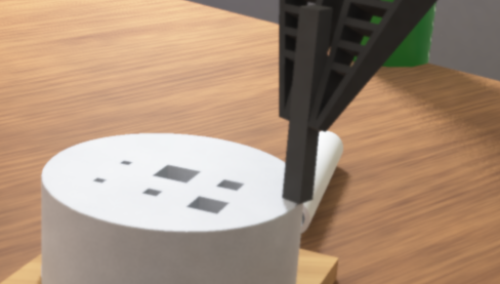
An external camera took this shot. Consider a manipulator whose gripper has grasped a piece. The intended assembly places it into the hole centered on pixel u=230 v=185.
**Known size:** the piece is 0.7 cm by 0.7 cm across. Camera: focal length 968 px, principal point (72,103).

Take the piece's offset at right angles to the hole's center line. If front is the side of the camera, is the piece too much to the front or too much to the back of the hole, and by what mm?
Too much to the front, 7.5 mm.
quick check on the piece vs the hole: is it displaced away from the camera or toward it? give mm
toward the camera, 7.5 mm
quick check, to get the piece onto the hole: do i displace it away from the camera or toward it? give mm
away from the camera, 7.5 mm
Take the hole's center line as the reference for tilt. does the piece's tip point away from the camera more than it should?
no
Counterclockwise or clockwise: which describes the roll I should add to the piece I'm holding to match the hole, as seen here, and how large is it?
Counterclockwise, 19°.
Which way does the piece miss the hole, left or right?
right
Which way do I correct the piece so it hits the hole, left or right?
left
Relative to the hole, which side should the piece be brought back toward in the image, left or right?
Left
